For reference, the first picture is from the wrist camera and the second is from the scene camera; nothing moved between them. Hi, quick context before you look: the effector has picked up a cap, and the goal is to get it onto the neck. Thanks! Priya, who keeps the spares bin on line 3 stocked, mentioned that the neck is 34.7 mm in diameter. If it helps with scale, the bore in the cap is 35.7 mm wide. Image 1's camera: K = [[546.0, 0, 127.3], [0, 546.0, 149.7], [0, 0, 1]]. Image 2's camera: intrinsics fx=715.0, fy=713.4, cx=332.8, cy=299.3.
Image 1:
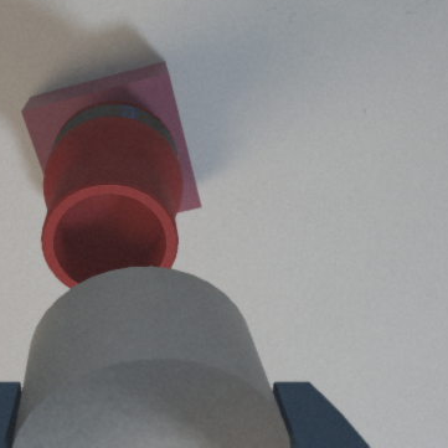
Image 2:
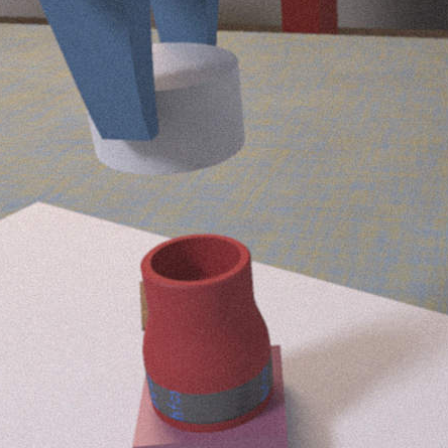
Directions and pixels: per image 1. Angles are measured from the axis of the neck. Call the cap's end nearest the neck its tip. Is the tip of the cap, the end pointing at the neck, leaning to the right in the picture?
No
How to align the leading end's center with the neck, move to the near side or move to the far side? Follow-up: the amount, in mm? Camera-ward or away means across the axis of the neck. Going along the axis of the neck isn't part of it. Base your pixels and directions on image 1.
Far side, 0.1 mm
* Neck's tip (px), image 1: (109, 244)
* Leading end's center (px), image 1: (141, 360)
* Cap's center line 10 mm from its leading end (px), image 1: (145, 404)
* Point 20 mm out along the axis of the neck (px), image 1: (106, 293)
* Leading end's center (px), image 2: (171, 143)
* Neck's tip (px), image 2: (195, 258)
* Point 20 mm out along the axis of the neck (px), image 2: (188, 200)
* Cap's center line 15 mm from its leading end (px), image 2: (163, 90)
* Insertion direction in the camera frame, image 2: [0.01, 0.84, 0.54]
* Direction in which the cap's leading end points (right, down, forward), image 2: [0.01, 0.82, 0.58]
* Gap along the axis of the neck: 40.3 mm
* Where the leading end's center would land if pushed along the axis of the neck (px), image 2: (188, 269)
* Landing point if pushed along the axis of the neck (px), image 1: (137, 244)
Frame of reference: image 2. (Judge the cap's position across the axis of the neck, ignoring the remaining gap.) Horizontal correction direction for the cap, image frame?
right
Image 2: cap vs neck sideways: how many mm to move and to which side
2.6 mm, right
